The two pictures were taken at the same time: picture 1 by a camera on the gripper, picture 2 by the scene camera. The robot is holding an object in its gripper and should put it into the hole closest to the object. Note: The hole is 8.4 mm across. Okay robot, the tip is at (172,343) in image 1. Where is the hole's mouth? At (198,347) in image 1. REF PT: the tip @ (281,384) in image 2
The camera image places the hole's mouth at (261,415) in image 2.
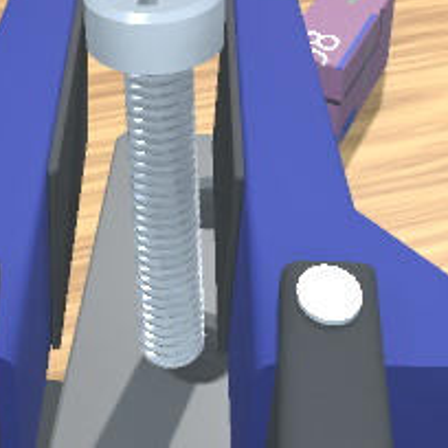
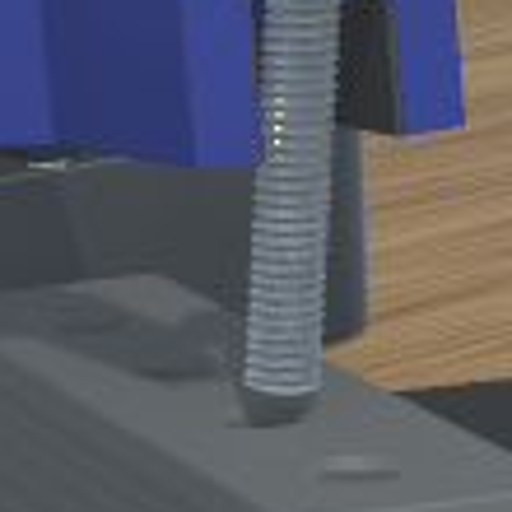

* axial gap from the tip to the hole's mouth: 2.5 mm
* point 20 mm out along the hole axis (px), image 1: (202,226)
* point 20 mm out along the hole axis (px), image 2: (254,223)
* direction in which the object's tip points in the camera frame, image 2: [-0.04, 0.97, 0.25]
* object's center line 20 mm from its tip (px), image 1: (165,209)
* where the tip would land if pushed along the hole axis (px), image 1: (172,357)
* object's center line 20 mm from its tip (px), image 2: (292,195)

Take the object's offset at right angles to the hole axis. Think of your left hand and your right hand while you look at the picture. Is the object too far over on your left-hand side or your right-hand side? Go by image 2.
It's too far over on the right-hand side.

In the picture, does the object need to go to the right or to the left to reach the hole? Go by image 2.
It needs to go to the left.

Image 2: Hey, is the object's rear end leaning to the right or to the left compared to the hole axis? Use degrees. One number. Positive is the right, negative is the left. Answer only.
5

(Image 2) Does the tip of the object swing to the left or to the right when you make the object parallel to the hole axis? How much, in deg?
5 deg right

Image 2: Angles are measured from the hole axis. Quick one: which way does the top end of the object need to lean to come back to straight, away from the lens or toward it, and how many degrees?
Away from the lens, 3°

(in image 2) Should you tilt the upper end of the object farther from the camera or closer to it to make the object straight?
farther

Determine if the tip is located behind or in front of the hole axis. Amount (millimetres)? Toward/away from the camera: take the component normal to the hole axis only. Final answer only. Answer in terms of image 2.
2.8 mm behind
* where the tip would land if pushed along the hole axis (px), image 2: (282,408)
